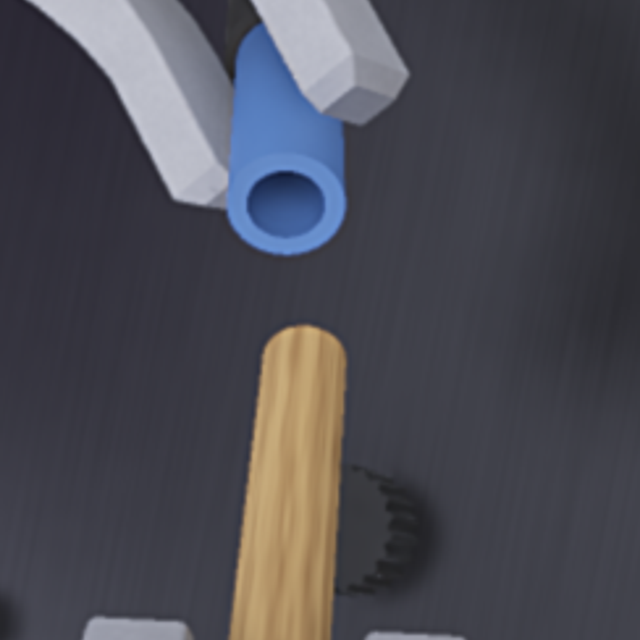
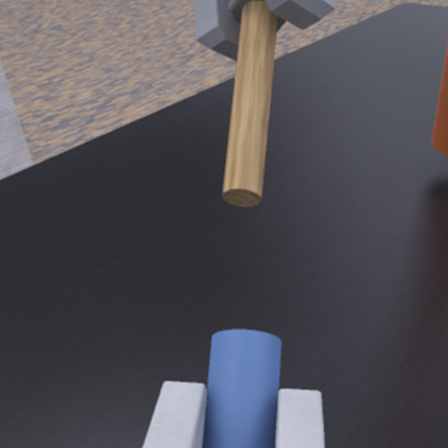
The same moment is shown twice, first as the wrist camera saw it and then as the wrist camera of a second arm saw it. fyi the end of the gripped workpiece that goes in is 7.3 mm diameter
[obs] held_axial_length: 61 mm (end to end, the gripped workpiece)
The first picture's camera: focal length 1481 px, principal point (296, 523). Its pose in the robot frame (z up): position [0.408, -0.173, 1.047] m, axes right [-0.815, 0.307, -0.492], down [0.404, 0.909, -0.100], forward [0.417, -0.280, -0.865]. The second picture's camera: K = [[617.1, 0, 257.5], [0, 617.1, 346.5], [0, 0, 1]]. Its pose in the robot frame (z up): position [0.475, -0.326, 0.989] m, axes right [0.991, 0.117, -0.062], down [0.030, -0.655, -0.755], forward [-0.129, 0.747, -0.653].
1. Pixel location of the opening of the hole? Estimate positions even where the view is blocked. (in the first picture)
(285, 204)
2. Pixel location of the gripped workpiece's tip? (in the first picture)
(304, 360)
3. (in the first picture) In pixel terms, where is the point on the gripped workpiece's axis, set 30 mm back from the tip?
(282, 608)
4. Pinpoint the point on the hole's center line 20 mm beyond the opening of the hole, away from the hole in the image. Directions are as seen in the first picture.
(283, 325)
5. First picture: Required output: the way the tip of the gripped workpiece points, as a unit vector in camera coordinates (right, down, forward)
[0.06, -0.69, 0.72]
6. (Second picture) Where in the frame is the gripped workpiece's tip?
(241, 198)
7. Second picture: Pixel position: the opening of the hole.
(246, 340)
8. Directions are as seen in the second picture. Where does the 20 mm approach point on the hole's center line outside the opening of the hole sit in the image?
(254, 236)
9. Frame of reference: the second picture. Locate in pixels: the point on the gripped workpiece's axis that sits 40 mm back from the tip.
(260, 15)
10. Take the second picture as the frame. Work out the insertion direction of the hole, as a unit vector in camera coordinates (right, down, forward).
[-0.07, 0.96, -0.28]
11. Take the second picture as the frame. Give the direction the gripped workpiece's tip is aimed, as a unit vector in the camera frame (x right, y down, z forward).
[-0.09, 0.97, -0.22]
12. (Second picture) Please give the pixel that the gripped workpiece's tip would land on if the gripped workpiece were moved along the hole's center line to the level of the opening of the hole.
(230, 338)
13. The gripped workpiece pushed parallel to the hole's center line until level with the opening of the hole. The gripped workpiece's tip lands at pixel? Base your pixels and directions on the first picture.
(305, 187)
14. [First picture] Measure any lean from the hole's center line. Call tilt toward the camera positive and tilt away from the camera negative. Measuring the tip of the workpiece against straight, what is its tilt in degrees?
-2°
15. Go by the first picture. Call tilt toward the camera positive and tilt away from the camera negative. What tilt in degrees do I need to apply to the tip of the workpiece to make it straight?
+2°
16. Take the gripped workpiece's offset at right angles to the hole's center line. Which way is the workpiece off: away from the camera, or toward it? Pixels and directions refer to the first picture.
toward
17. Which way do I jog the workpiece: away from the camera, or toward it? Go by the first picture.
away
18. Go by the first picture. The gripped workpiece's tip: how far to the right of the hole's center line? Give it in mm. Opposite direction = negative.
2
